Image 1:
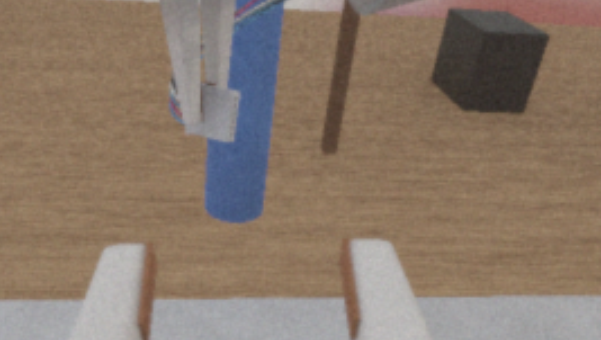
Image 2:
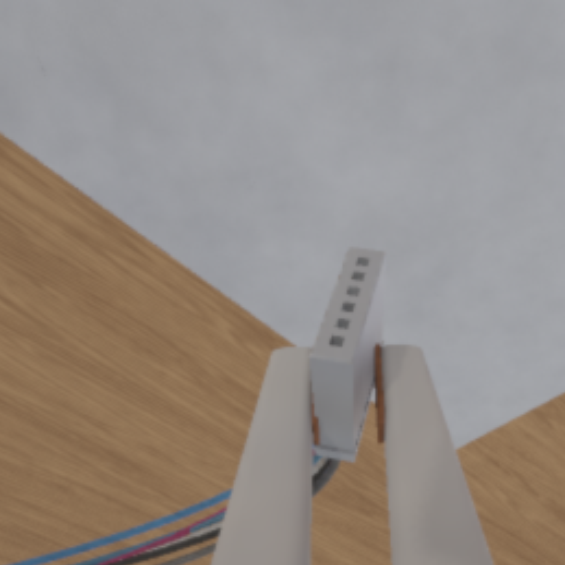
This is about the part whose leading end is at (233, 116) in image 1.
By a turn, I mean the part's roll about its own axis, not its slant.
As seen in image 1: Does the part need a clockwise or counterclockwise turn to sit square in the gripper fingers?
Counterclockwise
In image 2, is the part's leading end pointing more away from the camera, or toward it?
Toward
